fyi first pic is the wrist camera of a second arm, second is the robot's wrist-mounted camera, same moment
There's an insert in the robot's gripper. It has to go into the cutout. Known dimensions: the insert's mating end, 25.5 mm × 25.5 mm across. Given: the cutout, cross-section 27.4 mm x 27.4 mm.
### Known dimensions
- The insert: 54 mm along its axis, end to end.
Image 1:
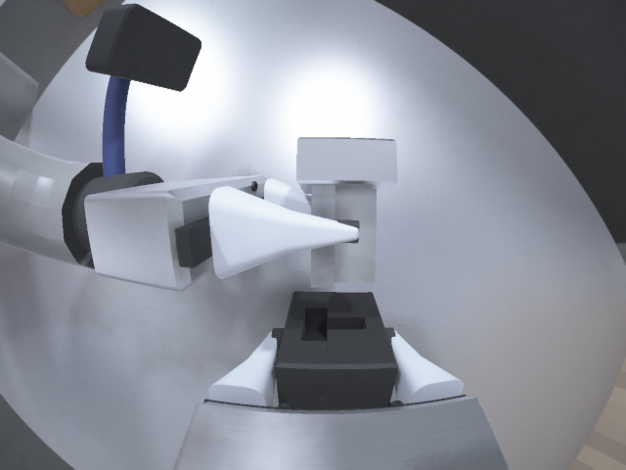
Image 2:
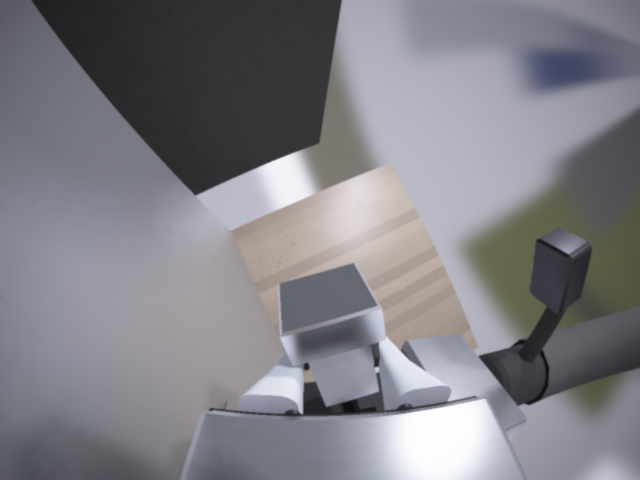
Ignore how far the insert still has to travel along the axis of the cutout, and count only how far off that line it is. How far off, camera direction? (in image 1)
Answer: 1.6 mm too far from the camera.
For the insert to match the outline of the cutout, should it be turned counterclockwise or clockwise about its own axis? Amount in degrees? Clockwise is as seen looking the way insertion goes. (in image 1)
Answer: 0°
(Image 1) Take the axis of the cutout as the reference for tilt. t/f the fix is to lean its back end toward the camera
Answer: true
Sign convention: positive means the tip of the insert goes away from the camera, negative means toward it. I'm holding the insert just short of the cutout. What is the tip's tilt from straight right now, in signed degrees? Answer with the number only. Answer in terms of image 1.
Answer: -12
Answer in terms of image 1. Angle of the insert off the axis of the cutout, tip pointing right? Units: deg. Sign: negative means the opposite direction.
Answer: +1
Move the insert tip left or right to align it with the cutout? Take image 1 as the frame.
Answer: Left
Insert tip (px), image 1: [342, 280]
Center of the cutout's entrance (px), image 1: [334, 323]
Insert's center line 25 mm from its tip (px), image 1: [343, 219]
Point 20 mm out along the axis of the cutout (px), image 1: [336, 281]
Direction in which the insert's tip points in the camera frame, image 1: [-0.01, 1.00, 0.04]
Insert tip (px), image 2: [346, 380]
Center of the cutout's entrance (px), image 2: [349, 406]
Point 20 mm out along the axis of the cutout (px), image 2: [350, 383]
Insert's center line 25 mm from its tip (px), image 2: [337, 346]
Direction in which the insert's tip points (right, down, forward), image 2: [0.23, 0.89, 0.39]
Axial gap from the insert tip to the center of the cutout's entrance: 19.8 mm
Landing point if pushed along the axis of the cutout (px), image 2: [345, 402]
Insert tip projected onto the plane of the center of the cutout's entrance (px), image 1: [340, 321]
